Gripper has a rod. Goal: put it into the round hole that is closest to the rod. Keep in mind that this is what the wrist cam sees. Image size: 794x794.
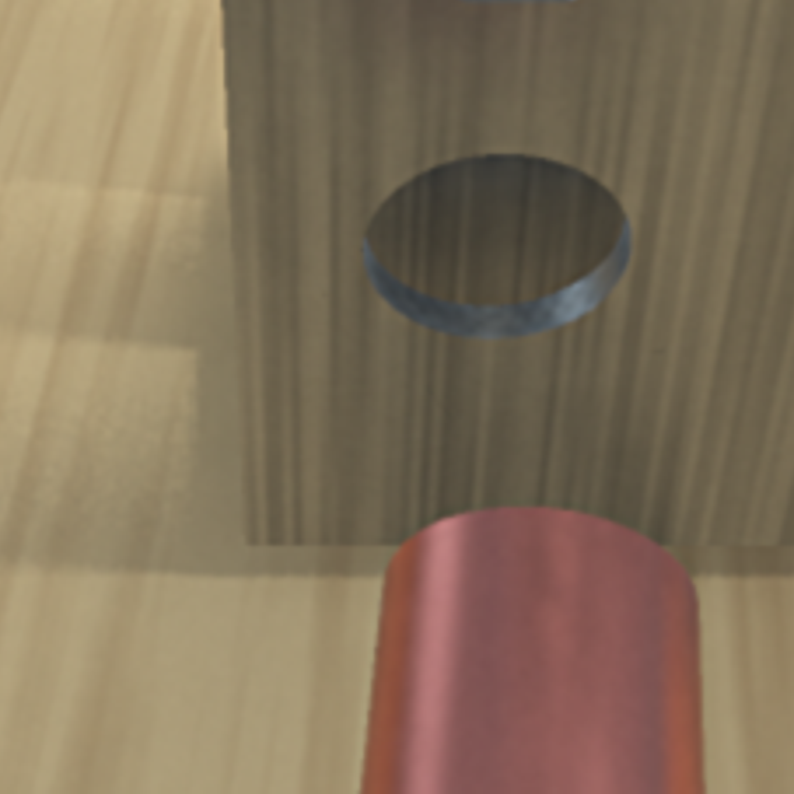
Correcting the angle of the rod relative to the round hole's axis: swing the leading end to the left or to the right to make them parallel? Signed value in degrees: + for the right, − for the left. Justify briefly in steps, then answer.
Leading end at (539, 603)
10 mm back along its center line: (533, 762)
If it were straight, that would be at (554, 762)
The difference has a component of 21.4 px to the left
At about 18.15 px/mm, that's 21.4 / 18.15 = 1.2 mm
Its rear end leans asin(1.2 / 10) = 7° that way, so its leading end points to the right
Answer: -7

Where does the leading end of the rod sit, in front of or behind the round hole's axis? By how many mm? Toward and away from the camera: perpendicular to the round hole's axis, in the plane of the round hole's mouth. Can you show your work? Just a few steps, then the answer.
Leading end at (539, 603), round hole at (497, 250)
Gap along the axis ≈ 31.4 mm
Pushed straight in, it lands at (502, 216)
Its miss has a component of 33.2 px toward the viewer
Scale that way ≈ 9.57 px/mm
Offset = 33.2 / 9.57 = 3.5 mm
Answer: in front, 3.5 mm

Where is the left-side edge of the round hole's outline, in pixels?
(363, 261)

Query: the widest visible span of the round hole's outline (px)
269 px

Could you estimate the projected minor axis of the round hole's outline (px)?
184 px

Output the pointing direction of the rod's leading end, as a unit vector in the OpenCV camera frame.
[0.12, -0.62, 0.77]
